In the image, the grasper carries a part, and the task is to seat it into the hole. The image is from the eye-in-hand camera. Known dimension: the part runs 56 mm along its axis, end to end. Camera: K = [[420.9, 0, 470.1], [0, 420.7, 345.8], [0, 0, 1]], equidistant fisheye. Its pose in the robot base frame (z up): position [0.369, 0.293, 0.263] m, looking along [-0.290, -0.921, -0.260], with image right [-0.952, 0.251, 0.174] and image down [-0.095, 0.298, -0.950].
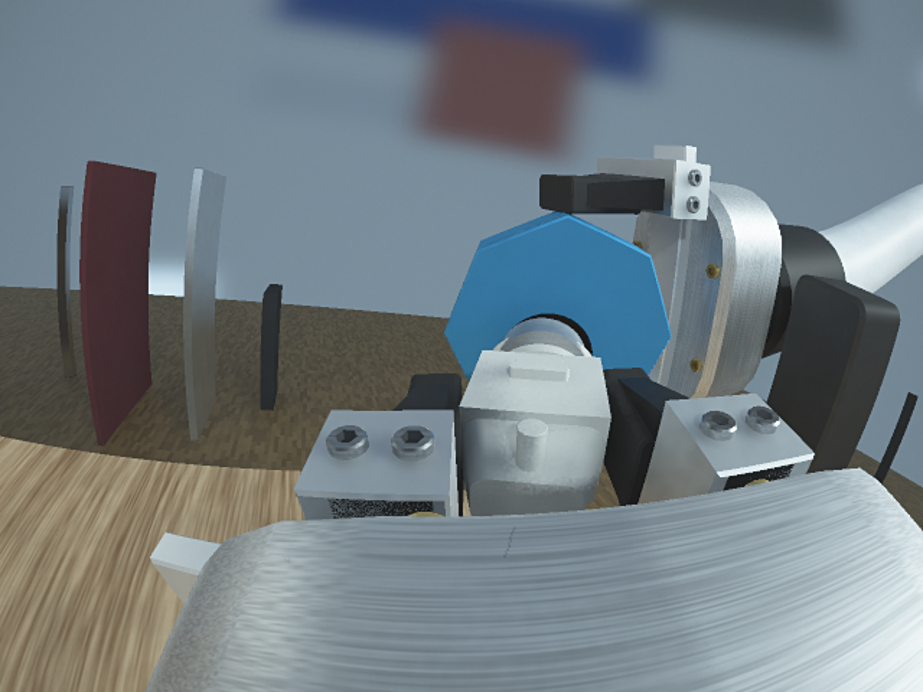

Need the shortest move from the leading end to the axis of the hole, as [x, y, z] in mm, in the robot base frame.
[-2.2, 0.3, -2.1]

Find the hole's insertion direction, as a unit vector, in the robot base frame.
[-0.30, -0.94, 0.17]

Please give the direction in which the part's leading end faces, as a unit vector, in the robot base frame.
[-0.41, -0.90, 0.18]

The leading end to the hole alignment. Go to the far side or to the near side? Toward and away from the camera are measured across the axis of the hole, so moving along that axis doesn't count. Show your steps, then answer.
Leading end at [542, 358], hole at [546, 357]
Gap along the axis ≈ 5.6 mm
Pushed straight in, it lands at [540, 349]
Its miss has a component of 8.9 px to the near side
Scale that way ≈ 3.15 px/mm
Offset = 8.9 / 3.15 = 2.8 mm
Answer: far side

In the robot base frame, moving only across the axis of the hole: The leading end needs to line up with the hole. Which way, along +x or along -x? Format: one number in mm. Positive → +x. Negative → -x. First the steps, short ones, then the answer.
Move right ≈ 1.2 mm, along [-0.86, 0.34, 0.39]
Move to the far side ≈ 2.8 mm, along [-0.42, -0.03, -0.91]
x: 1.2 × -0.86 + 2.8 × -0.42 = -2.2 mm
Answer: -2.2

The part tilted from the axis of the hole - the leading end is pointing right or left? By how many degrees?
7° right

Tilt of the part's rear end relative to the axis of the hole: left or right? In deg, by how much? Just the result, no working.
7° left

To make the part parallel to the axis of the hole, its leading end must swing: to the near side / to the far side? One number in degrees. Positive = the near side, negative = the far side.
2

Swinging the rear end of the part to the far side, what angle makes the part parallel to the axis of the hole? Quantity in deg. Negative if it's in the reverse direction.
2
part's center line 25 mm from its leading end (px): [537, 406]
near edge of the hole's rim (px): [538, 314]
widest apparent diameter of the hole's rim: 93 px
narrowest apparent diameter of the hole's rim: 83 px
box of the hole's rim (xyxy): [500, 313, 592, 397]
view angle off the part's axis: 25°
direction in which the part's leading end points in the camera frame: [0.19, -0.40, 0.90]
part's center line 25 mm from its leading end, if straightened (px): [550, 407]
